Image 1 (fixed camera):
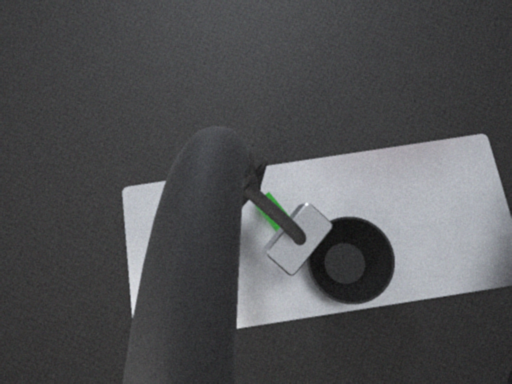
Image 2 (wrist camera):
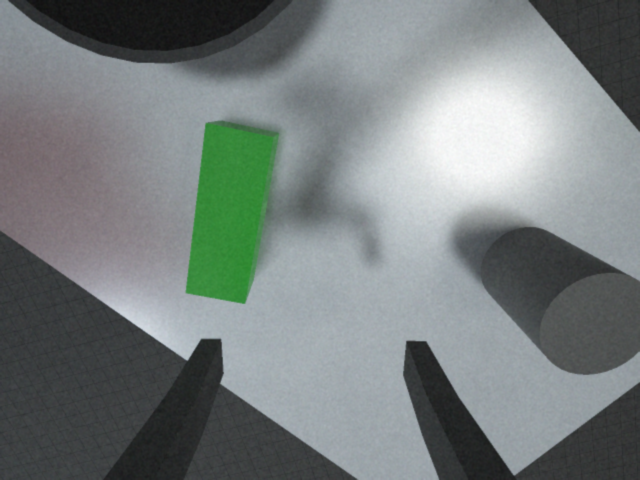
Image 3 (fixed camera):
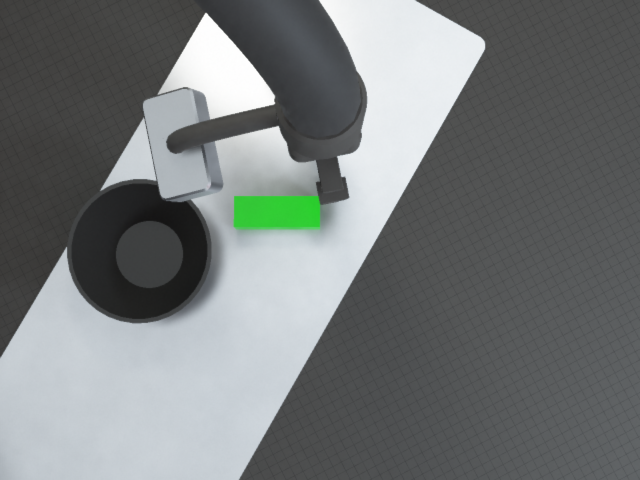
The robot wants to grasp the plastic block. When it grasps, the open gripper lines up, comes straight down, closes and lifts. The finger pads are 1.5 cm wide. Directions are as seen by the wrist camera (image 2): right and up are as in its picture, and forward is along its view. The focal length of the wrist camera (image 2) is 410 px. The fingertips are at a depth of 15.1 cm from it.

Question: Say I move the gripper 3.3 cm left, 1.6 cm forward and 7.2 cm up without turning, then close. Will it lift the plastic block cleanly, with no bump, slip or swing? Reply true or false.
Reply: true
